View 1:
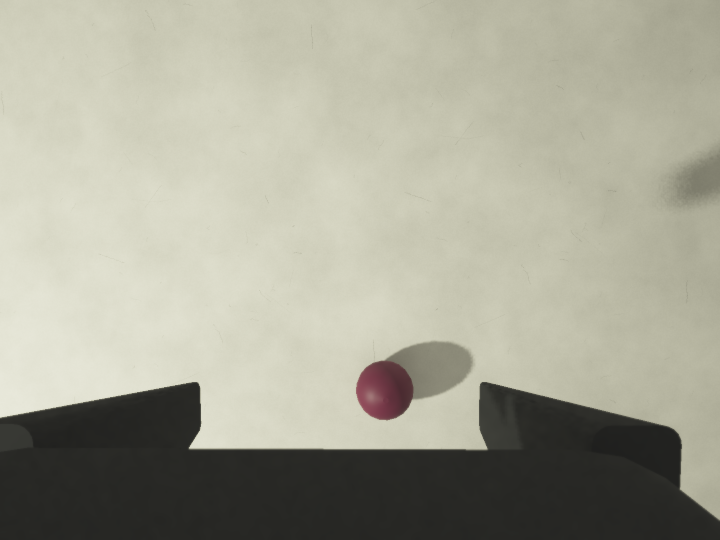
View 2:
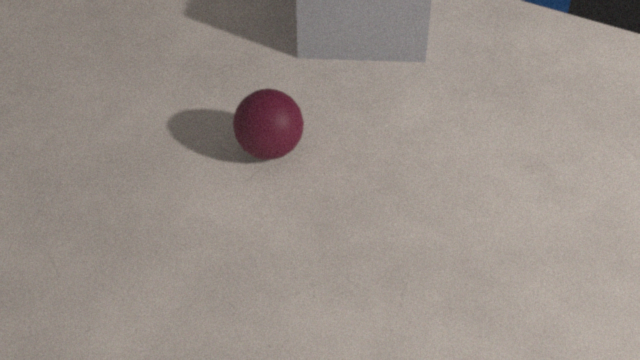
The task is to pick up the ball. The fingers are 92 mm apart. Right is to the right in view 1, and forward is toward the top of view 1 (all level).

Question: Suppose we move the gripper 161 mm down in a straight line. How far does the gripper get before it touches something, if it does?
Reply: About 146 mm
